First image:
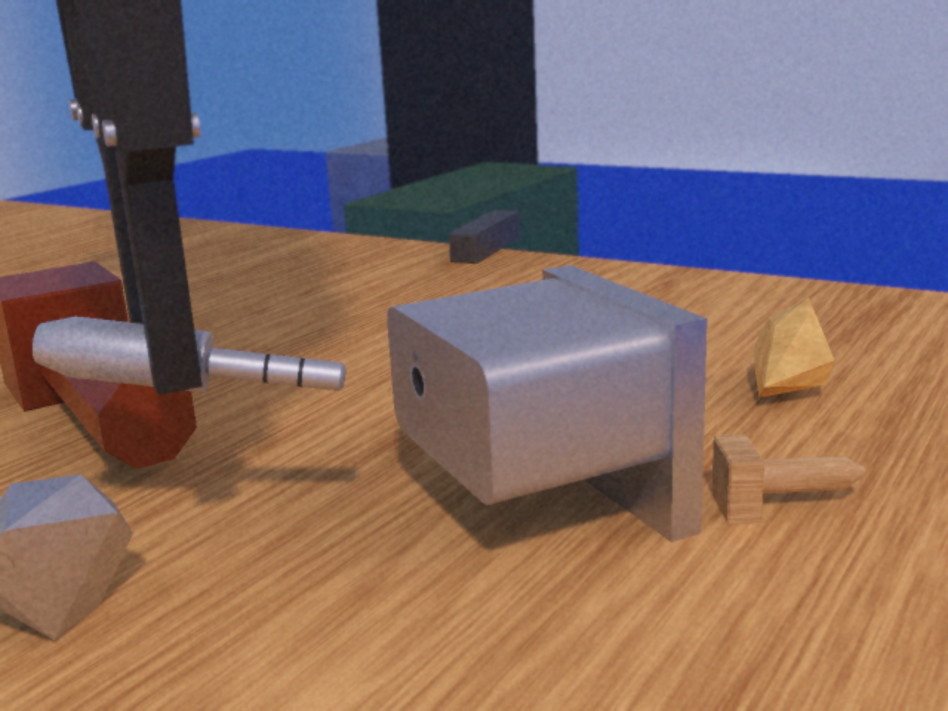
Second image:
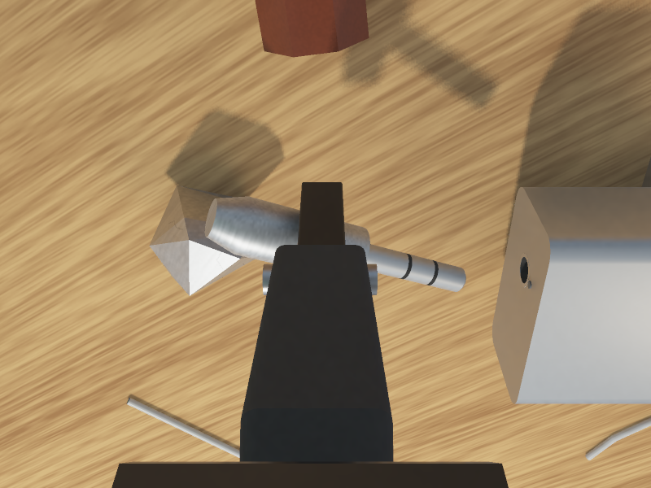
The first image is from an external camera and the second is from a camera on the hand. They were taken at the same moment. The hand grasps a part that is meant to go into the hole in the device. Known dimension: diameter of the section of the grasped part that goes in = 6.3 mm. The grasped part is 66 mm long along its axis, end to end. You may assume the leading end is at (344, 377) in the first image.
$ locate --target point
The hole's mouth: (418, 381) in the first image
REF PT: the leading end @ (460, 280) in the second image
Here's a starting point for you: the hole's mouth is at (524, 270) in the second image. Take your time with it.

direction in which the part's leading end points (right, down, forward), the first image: [0.99, 0.11, 0.08]
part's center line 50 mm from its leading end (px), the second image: (278, 234)
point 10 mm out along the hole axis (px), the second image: (485, 270)
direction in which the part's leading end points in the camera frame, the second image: [0.90, 0.22, 0.37]
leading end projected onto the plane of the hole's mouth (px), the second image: (528, 280)
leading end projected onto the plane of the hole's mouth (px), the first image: (416, 362)
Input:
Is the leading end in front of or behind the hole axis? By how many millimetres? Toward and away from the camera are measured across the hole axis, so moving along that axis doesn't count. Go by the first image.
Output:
in front, 1.6 mm
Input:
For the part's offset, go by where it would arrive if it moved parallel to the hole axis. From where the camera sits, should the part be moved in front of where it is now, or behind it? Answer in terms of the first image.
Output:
behind
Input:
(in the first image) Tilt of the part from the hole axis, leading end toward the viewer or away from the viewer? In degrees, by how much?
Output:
toward, 19°
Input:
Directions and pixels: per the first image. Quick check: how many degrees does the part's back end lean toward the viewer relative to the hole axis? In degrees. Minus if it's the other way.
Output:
-19
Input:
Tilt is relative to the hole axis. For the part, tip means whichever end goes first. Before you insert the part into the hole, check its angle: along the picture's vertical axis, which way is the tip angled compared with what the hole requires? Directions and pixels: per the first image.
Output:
Down
